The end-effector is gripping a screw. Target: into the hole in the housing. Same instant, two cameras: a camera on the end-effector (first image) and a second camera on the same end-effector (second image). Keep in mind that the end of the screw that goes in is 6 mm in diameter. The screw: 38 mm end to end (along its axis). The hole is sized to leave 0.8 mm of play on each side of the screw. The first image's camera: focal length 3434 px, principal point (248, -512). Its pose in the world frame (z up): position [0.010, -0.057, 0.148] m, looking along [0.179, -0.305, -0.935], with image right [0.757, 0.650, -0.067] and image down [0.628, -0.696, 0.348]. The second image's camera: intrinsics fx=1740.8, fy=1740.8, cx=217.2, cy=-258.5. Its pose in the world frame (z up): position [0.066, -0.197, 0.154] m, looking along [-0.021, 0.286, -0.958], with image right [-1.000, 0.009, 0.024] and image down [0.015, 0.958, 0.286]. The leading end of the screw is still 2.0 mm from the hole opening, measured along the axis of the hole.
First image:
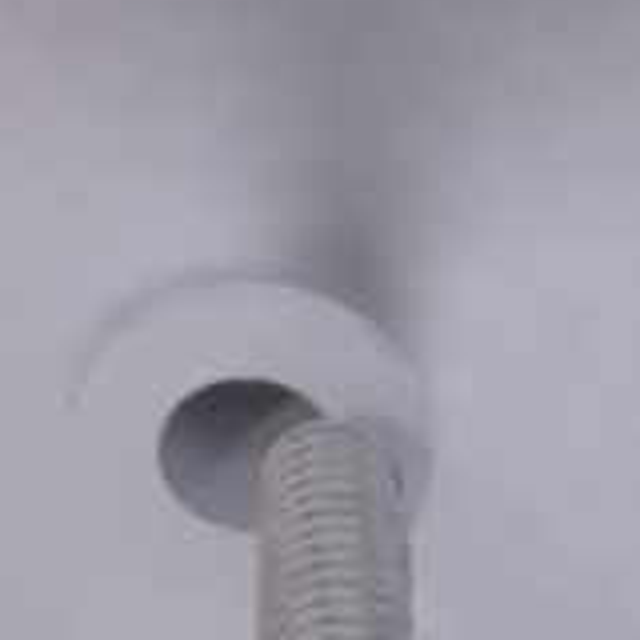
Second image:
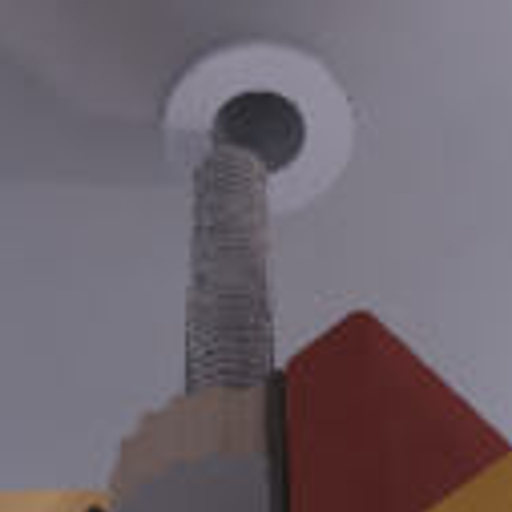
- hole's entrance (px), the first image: (249, 455)
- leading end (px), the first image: (332, 478)
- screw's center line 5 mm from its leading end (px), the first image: (333, 556)
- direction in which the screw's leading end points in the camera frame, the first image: [0.01, -0.33, 0.94]
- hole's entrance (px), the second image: (258, 133)
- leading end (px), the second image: (230, 176)
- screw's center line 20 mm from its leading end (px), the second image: (229, 346)
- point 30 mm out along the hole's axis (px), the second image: (280, 374)
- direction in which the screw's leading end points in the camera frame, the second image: [0.01, -0.33, 0.94]
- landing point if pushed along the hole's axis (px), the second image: (229, 163)
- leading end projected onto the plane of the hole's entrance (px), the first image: (334, 448)
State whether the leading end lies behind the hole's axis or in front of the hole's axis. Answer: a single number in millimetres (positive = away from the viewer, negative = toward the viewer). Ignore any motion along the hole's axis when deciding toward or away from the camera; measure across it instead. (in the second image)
+3
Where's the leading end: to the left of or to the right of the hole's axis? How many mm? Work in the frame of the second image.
2 mm left
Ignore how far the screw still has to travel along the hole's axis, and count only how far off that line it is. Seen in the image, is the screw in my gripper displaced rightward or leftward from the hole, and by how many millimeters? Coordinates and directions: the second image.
Leftward, 2 mm
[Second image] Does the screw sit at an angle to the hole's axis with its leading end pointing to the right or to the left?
right
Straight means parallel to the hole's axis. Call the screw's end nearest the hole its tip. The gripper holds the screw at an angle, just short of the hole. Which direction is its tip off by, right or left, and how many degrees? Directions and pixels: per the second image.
Right, 2 degrees
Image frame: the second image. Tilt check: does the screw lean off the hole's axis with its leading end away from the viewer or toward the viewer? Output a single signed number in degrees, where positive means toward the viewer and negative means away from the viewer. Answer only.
+3
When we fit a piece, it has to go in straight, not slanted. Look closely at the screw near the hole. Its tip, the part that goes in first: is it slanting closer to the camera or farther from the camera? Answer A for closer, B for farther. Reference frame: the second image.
A
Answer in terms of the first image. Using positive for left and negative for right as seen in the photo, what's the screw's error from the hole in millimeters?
-3 mm
